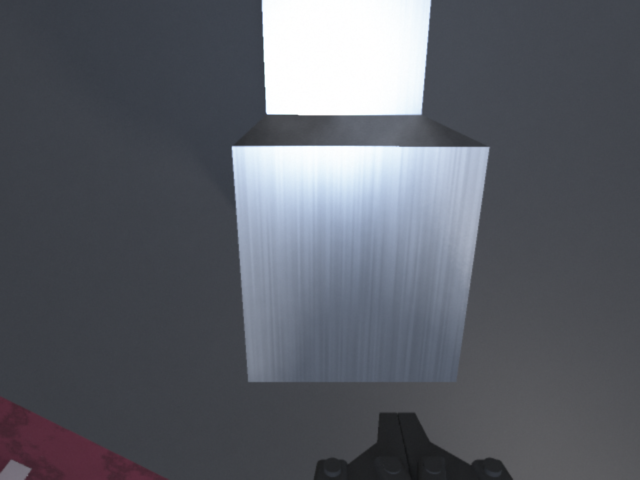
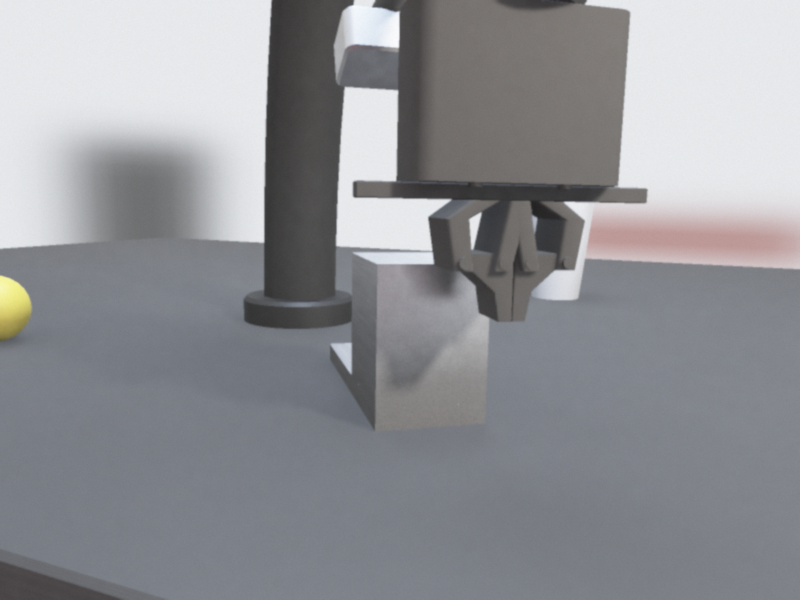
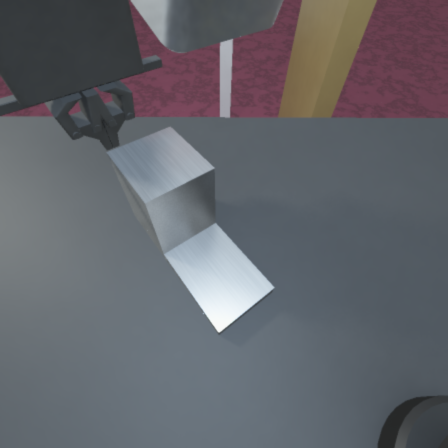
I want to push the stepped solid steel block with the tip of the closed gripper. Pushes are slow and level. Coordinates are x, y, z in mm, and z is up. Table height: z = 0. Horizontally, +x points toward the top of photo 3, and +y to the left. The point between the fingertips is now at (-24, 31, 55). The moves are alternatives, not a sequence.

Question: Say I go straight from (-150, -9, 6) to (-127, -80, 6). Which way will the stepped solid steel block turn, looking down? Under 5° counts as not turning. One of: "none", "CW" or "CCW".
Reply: CCW

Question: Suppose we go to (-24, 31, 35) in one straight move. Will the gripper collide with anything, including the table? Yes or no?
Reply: No

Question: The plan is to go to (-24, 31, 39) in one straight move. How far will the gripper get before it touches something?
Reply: All the way

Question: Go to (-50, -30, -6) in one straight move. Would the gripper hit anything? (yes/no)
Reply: yes

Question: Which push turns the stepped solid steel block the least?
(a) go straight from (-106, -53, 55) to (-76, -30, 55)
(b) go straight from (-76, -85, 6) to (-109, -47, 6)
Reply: (a)

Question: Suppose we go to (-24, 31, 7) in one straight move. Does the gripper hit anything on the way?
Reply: No
